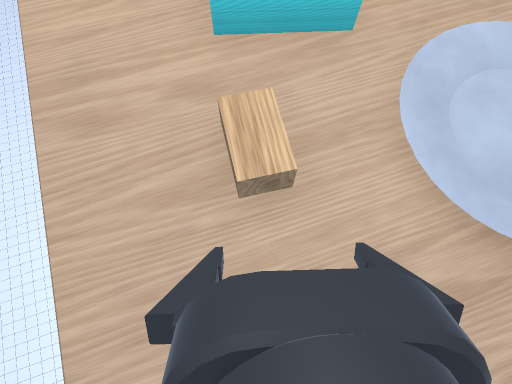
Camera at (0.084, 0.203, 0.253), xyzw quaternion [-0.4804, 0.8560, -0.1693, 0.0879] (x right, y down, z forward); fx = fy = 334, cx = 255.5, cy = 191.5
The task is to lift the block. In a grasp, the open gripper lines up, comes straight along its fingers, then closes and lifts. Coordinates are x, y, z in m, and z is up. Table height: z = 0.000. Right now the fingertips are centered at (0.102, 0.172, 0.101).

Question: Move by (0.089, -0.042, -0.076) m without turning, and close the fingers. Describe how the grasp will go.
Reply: It's held firmly, and lifts cleanly.
